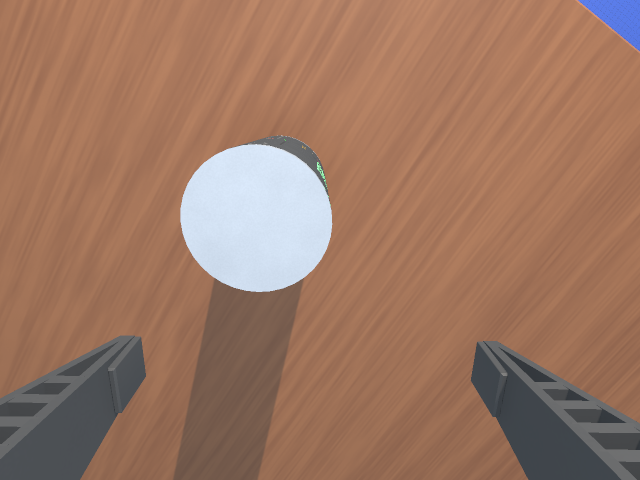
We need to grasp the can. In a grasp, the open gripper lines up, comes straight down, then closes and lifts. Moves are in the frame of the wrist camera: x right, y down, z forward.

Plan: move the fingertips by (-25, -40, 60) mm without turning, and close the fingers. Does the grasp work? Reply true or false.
true

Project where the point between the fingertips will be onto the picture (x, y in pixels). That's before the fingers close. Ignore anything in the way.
(257, 227)

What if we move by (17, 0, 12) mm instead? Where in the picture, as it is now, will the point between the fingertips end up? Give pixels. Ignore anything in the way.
(362, 347)

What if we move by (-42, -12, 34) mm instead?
(202, 298)
